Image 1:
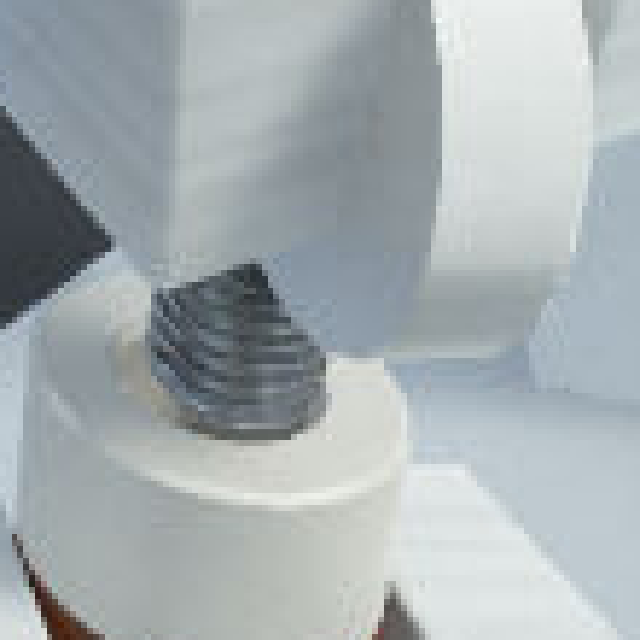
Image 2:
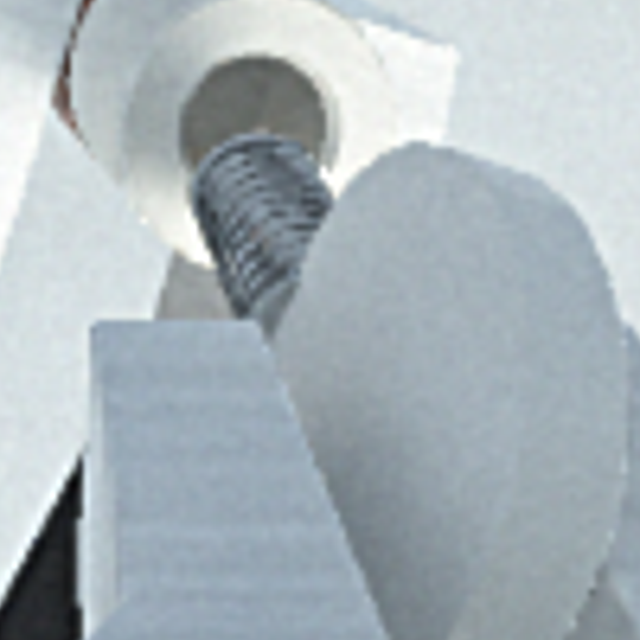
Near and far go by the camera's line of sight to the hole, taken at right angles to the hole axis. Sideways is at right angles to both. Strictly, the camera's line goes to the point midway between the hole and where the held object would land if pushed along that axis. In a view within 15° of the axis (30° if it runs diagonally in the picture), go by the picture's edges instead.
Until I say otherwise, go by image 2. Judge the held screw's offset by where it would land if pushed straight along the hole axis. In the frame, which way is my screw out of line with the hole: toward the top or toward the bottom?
bottom
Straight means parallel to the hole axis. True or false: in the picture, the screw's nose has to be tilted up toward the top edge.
False
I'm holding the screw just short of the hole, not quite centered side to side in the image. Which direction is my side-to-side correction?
Rightward.
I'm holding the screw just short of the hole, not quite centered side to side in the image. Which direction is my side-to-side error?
Leftward.
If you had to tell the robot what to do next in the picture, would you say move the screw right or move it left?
I'd say move it right.
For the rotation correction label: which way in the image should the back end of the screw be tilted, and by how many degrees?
Right, 6°
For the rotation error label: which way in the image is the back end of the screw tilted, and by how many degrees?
Left, 6°
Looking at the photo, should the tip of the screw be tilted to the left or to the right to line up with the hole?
To the left.
